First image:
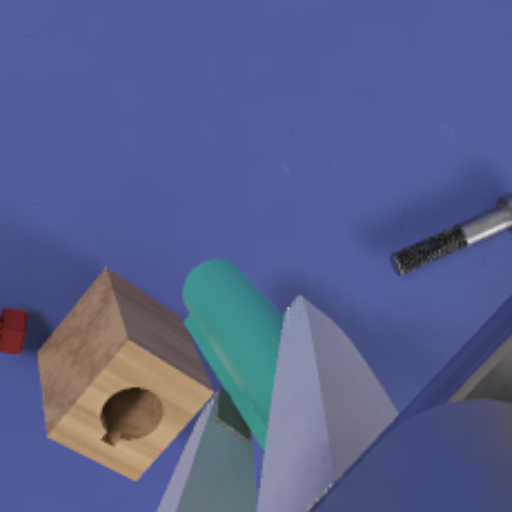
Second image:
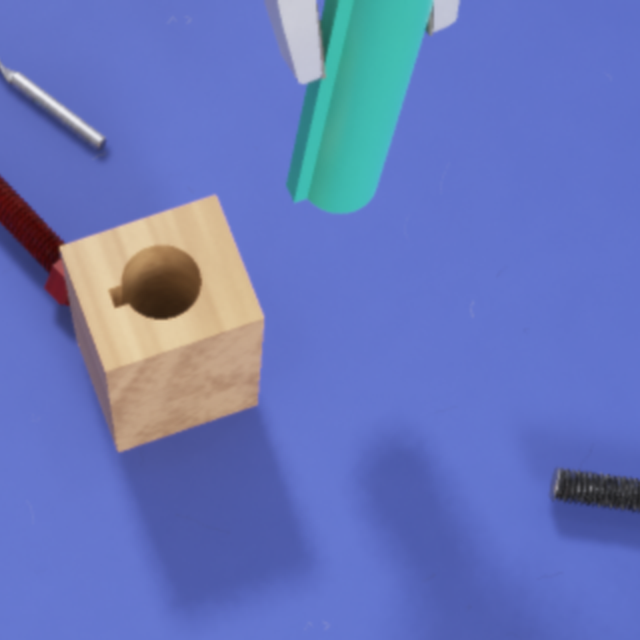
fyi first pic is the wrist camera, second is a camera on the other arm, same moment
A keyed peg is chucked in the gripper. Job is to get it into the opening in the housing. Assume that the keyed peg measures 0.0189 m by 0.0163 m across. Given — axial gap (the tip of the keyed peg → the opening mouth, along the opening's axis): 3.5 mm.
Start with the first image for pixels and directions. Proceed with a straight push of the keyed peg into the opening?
Not yet. Tilt the keyed peg's back end 3 deg to the left and 4 deg away from the viewer, pivoting on its tip. Turn it 3 deg clockwise, as seen from its back end. Move the keyed peg 31 mm to the left and 28 mm away from the viewer. Then slide it straight in.

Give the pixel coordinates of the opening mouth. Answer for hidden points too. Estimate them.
(132,414)

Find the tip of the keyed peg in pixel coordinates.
(214,289)

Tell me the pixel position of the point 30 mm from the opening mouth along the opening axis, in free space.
(151,484)

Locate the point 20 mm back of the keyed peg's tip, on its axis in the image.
(238,320)

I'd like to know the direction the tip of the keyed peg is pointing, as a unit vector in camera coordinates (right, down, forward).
[-0.32, -0.43, 0.84]

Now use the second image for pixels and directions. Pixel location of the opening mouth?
(161,282)

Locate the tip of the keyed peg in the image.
(337,180)

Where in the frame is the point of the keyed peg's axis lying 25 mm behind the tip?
(357,104)

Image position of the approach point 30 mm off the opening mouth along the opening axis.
(156,206)

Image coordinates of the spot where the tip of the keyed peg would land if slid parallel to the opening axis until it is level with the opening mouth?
(335,189)

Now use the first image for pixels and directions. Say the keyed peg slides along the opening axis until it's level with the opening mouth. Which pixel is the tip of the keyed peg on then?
(211,283)
